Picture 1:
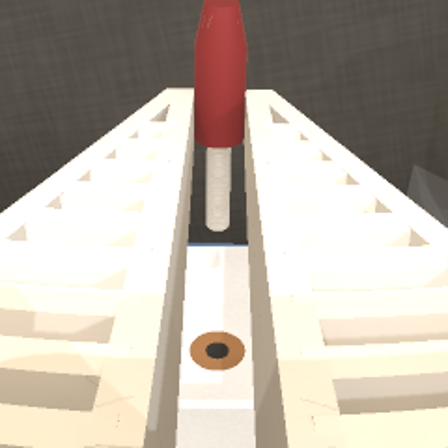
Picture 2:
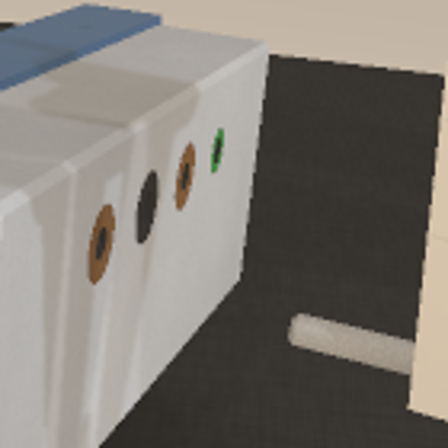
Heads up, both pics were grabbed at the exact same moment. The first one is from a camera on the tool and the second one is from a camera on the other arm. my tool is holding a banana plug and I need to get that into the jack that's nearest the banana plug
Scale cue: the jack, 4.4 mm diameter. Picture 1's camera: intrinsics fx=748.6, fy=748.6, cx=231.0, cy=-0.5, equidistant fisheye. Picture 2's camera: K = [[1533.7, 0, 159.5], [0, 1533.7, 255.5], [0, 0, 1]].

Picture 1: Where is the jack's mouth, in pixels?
[217, 350]

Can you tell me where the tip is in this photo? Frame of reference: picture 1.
[217, 227]

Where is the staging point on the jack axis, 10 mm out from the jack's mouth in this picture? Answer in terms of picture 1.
[217, 313]

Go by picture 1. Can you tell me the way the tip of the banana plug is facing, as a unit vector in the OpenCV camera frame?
[-0.02, 0.95, 0.30]

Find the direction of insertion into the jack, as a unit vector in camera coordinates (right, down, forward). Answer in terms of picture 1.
[-0.02, 0.94, 0.35]

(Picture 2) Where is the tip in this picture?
[291, 327]

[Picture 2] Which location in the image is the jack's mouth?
[101, 244]

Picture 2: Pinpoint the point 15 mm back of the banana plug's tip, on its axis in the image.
[410, 358]

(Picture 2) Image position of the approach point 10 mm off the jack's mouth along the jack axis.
[177, 258]

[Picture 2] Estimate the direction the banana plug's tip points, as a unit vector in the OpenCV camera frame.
[-0.95, -0.24, 0.22]

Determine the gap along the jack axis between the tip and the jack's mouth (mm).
25.4 mm

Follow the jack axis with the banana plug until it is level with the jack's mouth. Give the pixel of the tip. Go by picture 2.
[97, 289]

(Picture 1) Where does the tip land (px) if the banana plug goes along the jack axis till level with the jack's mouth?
[216, 327]

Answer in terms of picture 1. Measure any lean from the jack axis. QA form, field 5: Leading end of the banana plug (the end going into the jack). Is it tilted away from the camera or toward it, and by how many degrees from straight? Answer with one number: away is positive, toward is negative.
-3°

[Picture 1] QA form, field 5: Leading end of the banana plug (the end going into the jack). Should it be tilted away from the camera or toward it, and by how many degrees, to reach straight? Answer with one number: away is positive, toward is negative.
3°

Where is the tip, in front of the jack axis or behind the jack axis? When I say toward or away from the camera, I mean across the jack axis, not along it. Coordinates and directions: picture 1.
behind

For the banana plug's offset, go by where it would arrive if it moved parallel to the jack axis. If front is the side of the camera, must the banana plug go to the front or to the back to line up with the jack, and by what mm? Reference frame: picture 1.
To the front, 6.2 mm.

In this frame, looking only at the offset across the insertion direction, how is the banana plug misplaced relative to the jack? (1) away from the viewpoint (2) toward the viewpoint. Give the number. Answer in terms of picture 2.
1

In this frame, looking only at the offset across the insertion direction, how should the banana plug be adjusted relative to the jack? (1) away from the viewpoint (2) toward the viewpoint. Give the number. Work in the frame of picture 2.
2
